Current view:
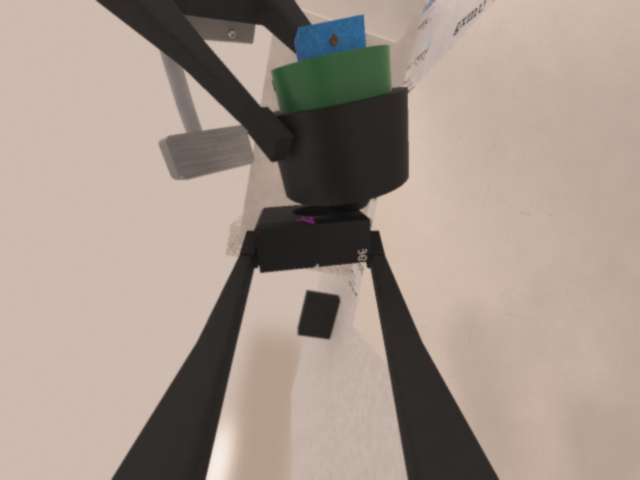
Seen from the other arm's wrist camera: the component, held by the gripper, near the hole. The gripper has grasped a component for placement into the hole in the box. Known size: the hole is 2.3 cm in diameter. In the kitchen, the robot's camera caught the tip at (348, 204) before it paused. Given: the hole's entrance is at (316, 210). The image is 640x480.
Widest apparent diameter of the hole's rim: 46 px
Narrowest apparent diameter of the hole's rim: 10 px
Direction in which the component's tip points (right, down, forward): [0.18, 0.85, 0.49]
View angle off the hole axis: 78°
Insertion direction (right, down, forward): [0.06, 0.95, 0.32]
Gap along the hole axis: 2.4 mm
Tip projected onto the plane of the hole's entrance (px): (348, 208)
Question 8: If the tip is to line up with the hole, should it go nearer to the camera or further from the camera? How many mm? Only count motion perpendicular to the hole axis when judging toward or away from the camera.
Can't tell exactly from this view: somewhere between 2.0 mm nearer and 8.0 mm further. A closer look or another angle would help.
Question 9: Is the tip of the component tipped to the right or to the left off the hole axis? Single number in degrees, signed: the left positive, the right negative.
-7
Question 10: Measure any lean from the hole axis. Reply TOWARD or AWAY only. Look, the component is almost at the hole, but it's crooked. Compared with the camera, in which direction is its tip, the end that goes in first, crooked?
AWAY
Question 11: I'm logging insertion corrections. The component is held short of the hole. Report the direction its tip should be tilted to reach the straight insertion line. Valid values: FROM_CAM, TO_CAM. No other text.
TO_CAM
